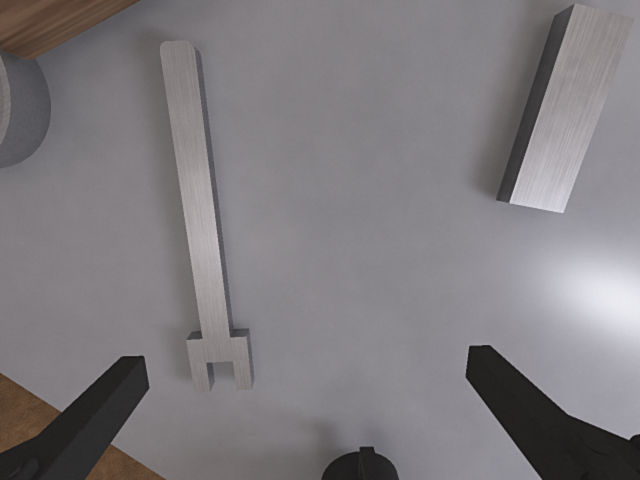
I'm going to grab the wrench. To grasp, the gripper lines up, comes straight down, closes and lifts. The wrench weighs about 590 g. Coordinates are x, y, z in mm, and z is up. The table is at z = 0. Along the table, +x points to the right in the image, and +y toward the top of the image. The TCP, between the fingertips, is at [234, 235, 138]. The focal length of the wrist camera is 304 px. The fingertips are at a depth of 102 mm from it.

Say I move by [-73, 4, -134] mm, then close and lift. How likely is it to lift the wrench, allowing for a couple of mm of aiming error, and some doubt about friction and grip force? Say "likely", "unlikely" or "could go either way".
likely

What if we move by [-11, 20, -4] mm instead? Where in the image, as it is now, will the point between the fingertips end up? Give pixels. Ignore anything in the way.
[277, 306]

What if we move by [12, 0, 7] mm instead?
[349, 378]

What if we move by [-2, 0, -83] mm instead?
[305, 277]

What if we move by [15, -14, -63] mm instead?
[336, 314]
